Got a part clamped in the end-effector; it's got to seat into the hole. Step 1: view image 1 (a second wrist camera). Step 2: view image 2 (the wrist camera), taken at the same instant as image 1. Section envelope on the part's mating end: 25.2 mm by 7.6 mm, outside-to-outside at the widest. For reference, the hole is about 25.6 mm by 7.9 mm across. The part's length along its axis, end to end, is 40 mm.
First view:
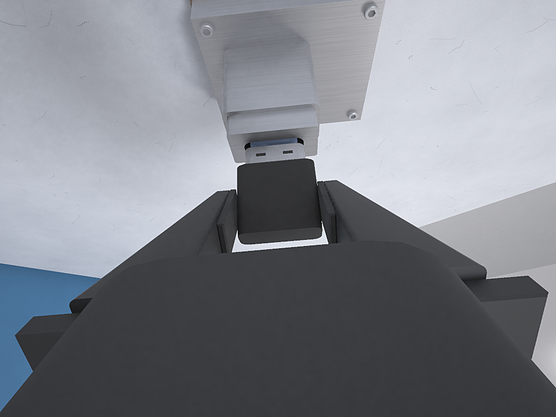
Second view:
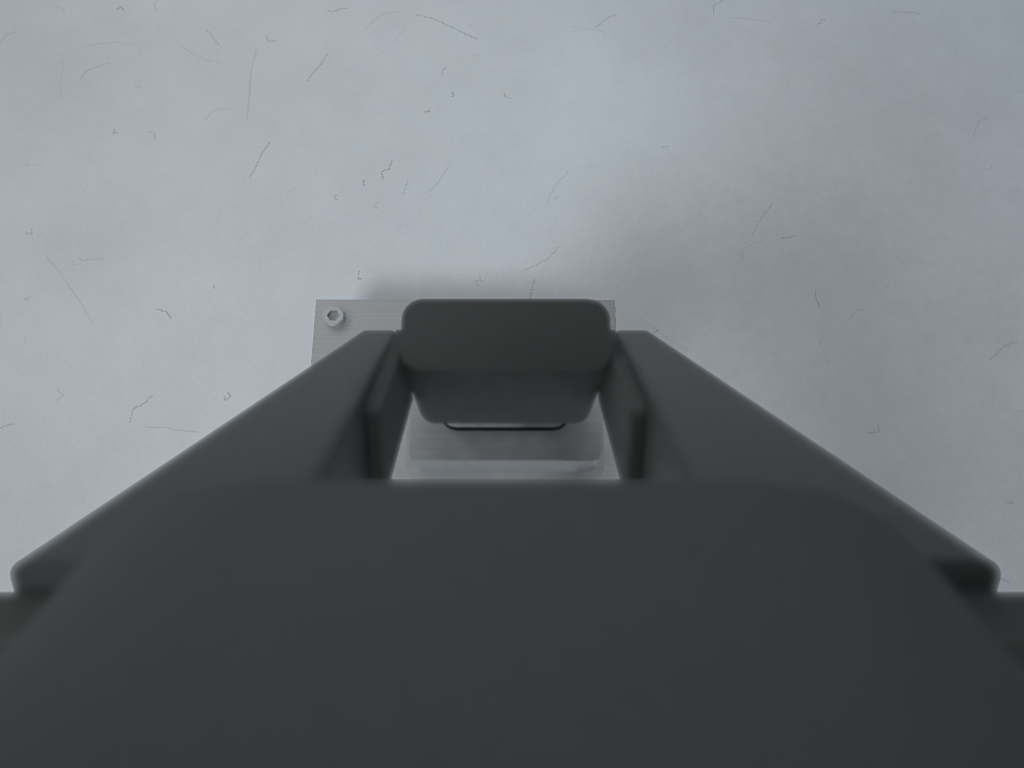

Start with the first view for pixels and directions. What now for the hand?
It's lined up and straight, so guide it straight in.
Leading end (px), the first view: (274, 150)
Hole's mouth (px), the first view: (274, 145)
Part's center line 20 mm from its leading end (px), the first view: (277, 190)
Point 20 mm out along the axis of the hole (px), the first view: (276, 185)
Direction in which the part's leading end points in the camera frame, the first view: [-0.06, -0.89, 0.46]
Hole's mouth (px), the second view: (505, 411)
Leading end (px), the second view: (504, 408)
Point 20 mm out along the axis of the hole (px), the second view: (505, 380)
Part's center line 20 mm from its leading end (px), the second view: (505, 376)
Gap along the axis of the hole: 2.3 mm
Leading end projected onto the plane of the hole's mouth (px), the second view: (504, 411)
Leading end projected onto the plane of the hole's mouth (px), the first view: (274, 145)

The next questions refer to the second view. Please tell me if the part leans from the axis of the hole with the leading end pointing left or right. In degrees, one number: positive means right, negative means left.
0

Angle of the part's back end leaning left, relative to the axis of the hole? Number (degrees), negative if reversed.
0
